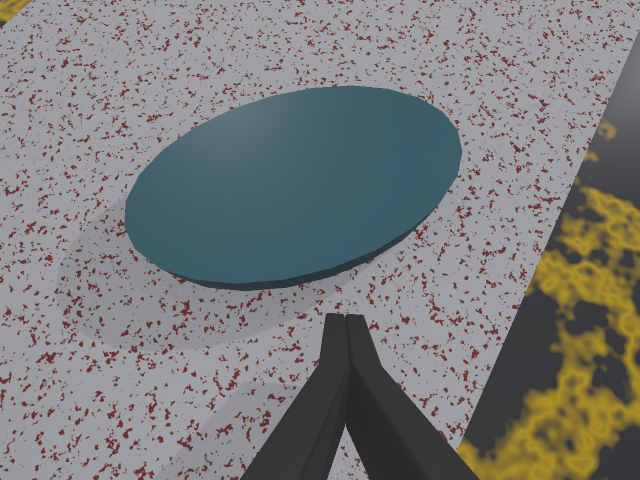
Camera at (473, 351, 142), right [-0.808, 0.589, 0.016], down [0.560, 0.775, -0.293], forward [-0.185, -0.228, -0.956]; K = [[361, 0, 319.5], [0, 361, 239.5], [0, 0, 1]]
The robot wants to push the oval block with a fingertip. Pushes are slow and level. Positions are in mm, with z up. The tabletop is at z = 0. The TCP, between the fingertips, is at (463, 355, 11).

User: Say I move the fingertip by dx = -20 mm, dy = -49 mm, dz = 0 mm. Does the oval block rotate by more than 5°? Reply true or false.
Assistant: false

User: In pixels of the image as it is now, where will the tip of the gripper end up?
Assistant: (308, 205)
